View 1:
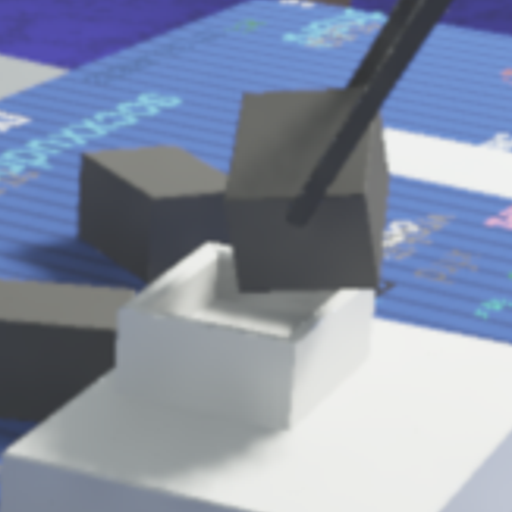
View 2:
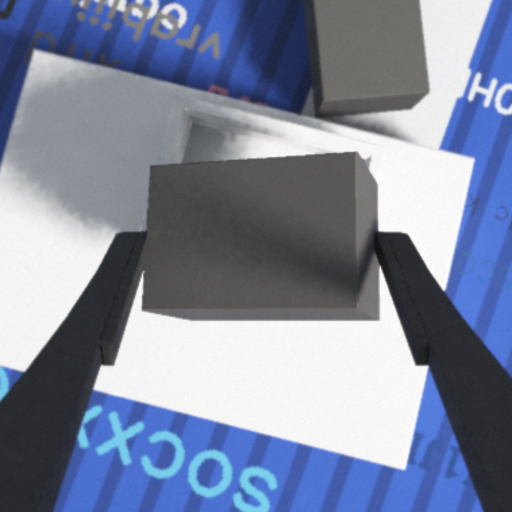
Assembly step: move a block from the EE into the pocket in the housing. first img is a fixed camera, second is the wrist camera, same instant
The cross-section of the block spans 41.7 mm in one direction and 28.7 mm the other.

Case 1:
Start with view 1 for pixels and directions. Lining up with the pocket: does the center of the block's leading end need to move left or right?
left
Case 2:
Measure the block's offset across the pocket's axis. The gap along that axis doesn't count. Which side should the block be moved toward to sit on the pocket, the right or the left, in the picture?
left
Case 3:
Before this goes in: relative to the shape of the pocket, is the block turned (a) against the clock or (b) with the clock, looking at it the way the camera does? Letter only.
a
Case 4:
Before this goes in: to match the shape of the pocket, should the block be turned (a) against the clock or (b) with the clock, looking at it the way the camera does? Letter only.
b
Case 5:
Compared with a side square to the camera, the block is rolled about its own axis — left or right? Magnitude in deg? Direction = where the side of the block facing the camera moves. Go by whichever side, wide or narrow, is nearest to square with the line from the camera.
left, 9°
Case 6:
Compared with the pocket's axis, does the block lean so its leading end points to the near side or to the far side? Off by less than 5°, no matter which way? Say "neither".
far side
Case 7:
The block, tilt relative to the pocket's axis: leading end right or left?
right
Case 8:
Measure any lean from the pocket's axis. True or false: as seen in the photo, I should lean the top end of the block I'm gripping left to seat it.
False
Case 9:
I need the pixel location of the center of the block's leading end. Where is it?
(316,235)
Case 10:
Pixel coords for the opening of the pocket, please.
(249,290)
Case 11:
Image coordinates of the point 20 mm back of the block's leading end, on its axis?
(304,158)
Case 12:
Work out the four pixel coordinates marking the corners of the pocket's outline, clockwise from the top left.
(143,305), (217,250), (351,276), (283,333)
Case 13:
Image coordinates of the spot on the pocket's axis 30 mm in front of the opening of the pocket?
(257,158)
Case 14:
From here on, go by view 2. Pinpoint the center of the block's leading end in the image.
(282,253)
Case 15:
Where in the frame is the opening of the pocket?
(261,198)
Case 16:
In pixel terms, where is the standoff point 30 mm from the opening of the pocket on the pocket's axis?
(262,186)
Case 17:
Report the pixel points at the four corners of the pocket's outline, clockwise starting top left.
(188,114), (366,158), (336,285), (155,239)
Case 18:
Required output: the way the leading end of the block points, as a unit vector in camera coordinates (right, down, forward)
[0.31, 0.25, 0.92]
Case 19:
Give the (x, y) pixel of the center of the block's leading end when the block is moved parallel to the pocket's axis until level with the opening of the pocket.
(280,253)
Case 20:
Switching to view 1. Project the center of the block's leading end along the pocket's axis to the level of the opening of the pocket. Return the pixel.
(312,291)
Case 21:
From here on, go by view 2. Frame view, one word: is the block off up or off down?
down
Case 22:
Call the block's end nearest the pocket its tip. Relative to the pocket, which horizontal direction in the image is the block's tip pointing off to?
Right
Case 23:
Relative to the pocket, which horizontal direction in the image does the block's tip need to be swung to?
Left
